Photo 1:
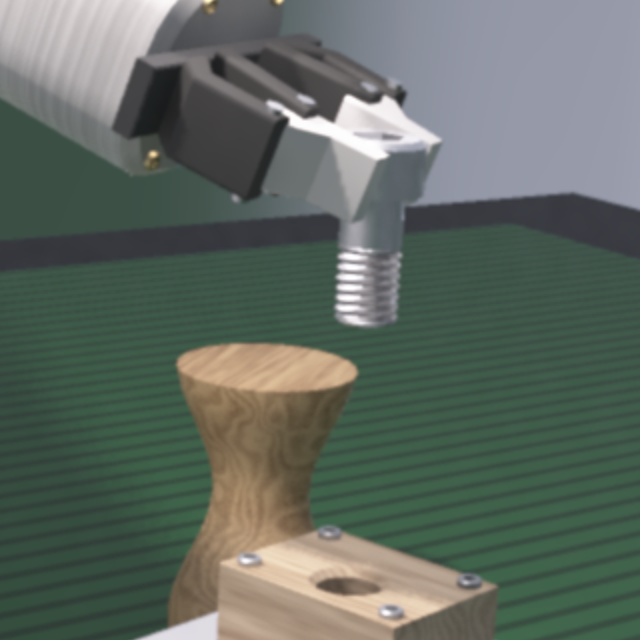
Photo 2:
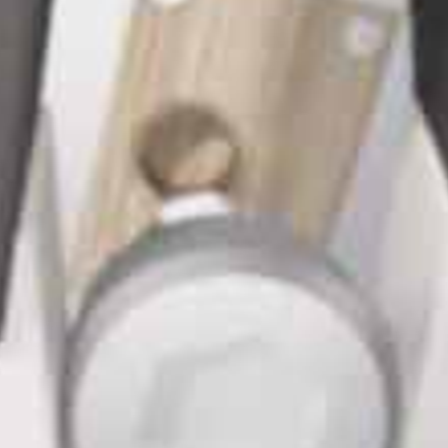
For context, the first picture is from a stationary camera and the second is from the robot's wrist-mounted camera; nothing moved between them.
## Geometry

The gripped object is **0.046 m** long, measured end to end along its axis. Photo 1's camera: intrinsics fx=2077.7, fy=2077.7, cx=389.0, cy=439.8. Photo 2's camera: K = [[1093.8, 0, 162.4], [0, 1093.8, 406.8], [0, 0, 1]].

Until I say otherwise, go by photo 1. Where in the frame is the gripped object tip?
(365, 320)

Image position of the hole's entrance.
(348, 581)

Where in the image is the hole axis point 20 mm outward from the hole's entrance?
(353, 508)

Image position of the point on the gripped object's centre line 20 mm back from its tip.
(370, 241)

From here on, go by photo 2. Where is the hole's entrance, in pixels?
(189, 160)

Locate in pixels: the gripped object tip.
(205, 263)

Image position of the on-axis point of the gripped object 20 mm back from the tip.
(213, 318)

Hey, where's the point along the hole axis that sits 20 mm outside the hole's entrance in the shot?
(193, 181)

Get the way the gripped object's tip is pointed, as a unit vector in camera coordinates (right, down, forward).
[0.00, -0.37, 0.93]

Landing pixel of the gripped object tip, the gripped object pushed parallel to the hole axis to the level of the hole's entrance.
(189, 160)

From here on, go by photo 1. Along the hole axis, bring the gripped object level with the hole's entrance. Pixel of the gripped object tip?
(348, 581)

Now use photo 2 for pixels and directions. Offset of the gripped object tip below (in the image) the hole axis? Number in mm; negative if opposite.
0.0

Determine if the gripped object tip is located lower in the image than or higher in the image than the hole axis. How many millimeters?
0.0 mm

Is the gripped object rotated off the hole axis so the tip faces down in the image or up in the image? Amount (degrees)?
0 degrees

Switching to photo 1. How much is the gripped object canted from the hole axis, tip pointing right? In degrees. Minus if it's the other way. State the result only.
0

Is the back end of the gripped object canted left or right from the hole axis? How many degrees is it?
0 degrees
